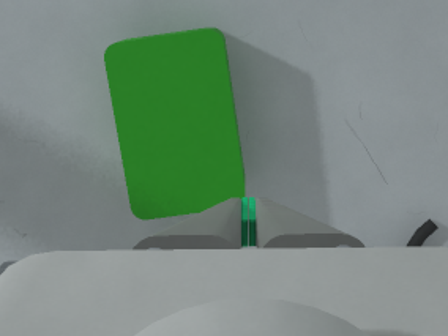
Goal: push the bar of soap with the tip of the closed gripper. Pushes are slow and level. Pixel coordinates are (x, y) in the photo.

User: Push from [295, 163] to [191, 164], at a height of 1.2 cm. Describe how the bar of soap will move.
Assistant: It slides, and turns clockwise by about 30° (seen from above).
